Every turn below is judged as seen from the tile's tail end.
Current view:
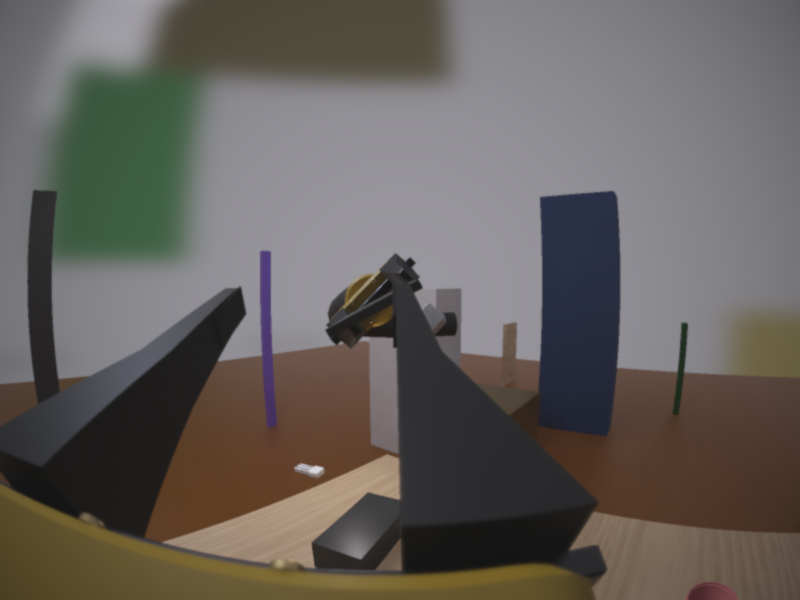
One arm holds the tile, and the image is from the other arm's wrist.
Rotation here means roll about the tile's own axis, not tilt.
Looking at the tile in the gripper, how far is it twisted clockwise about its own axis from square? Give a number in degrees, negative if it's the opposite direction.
-18
